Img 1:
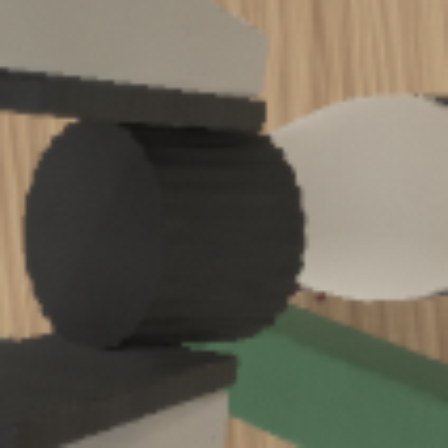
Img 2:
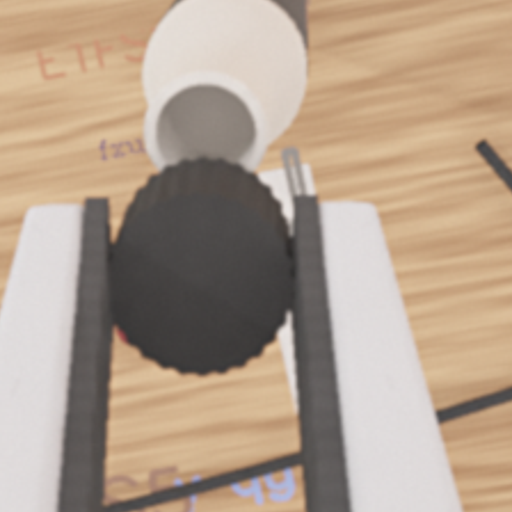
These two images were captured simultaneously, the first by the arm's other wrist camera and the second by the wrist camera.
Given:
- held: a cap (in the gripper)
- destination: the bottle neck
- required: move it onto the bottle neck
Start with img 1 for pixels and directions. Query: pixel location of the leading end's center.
(231, 231)
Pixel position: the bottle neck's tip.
(147, 213)
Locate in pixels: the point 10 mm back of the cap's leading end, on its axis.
(129, 232)
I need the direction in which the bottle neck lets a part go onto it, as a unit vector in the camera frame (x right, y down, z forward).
[0.67, -0.03, 0.74]
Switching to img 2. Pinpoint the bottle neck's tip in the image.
(205, 133)
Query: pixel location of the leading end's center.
(205, 240)
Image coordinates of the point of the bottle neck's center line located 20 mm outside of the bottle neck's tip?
(186, 192)
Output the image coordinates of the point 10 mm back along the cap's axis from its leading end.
(201, 272)
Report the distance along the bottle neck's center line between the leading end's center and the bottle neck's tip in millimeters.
0.6 mm
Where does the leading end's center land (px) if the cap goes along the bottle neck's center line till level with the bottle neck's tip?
(205, 238)
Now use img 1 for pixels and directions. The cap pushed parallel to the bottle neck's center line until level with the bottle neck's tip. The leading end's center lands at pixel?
(236, 230)
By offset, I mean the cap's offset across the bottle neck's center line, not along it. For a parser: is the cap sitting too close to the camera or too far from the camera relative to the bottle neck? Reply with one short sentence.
It is too close to the camera.
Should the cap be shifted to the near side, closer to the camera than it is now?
No
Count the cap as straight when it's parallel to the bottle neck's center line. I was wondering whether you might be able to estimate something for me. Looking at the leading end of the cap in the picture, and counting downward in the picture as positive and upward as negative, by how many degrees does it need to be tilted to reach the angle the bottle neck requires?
-3°
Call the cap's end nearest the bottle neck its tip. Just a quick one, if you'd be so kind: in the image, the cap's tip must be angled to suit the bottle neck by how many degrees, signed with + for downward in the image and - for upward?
-3°
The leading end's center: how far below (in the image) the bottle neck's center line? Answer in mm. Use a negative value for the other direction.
1.9
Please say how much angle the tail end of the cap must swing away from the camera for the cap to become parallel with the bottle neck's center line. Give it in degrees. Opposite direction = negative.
-1
